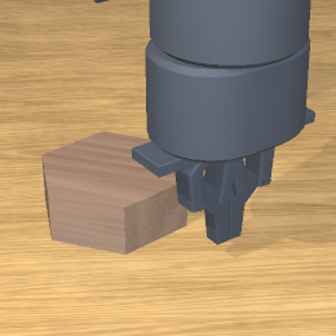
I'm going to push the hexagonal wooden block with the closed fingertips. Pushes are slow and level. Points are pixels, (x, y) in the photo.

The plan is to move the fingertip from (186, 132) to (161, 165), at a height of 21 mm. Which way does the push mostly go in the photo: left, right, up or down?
down

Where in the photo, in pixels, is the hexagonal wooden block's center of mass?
(113, 189)

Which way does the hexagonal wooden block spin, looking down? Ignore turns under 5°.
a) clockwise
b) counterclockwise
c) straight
a
